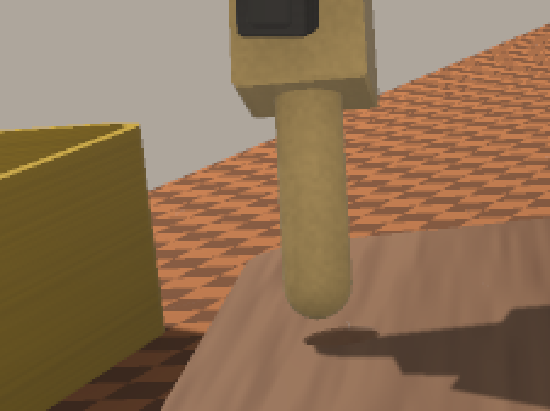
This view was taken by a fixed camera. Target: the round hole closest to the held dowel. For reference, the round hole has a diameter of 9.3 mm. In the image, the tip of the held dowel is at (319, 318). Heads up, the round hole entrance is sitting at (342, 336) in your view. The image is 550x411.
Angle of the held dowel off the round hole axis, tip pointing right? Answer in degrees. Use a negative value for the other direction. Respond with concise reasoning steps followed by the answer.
Tip at (319, 318)
30 mm back along its center line: (307, 88)
If it were straight, that would be at (293, 82)
The difference has a component of 13.6 px right
At about 8.01 px/mm, that's 13.6 / 8.01 = 1.7 mm
Its rear end leans asin(1.7 / 30) = 3° that way, so its tip points left
Answer: -3

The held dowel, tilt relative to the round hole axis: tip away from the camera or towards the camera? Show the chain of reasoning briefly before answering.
If it were straight, the held dowel would be seen about 77° from end-on
It's seen about 99° from end-on
Its rear end leans 99 - 77 = 22° away from the camera, so its tip points towards the camera
Answer: Towards

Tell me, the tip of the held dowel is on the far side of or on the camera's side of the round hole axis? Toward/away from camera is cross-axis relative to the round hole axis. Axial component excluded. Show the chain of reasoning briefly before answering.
Tip at (319, 318), round hole at (342, 336)
Gap along the axis ≈ 3.4 mm
Pushed straight in, it lands at (322, 344)
Its miss has a component of 5.5 px towards the camera
Scale that way ≈ 1.84 px/mm
Offset = 5.5 / 1.84 = 3.0 mm
Answer: Camera's side
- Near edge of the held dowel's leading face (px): (319, 315)
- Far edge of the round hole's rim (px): (341, 327)
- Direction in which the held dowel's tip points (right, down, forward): [0.10, 0.96, -0.26]
